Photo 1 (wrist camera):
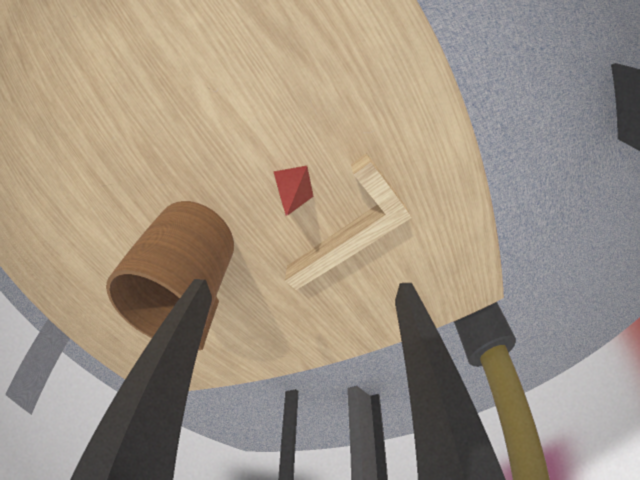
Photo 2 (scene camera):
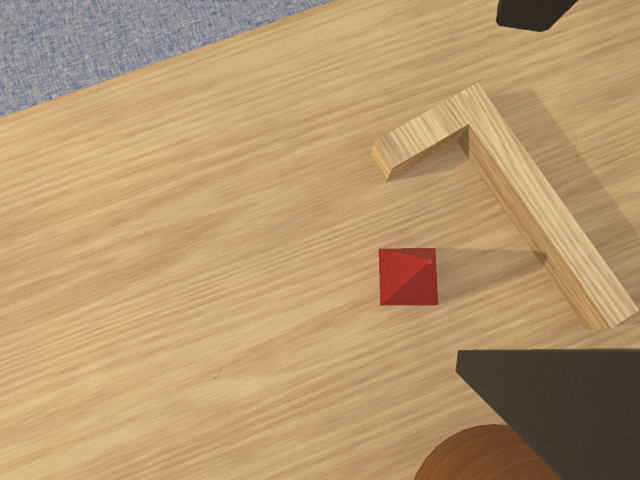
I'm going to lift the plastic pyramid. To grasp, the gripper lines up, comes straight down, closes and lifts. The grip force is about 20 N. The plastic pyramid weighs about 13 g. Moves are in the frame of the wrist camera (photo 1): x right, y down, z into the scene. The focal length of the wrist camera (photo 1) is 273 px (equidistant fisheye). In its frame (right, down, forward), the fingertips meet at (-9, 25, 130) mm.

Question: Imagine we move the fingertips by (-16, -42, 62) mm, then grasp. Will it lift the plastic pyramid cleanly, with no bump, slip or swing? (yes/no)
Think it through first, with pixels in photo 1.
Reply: Open fingertips: (221, 215) and (351, 216)
Their height above the table: 41 mm
Way in: clear.
The fingers overlap it by 10 mm from their tips.
Width at the pads: 7 mm
Once gripped, the pads press on it about 15° from head-on.
Weight: about 13 g
Center of mass: (292, 190), 1 mm horizontally from the middle of where it's gripped
The pads can hold that.
Answer: yes
